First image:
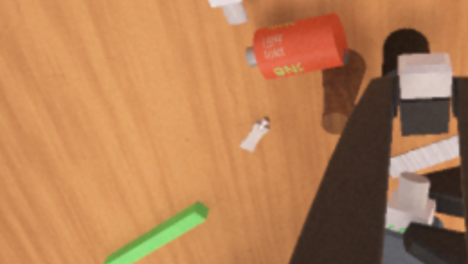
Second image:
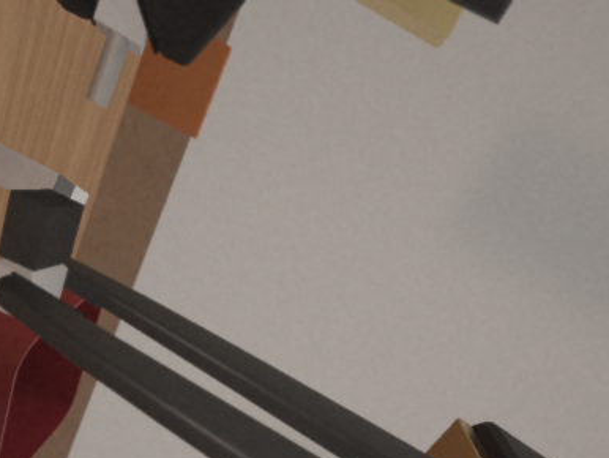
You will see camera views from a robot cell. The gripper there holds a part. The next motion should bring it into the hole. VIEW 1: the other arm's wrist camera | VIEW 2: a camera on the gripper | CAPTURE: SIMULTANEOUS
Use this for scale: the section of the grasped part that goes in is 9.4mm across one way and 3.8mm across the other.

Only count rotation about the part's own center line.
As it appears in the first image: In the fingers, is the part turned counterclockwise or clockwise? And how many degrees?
22.1 degrees clockwise

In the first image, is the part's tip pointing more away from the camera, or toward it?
toward
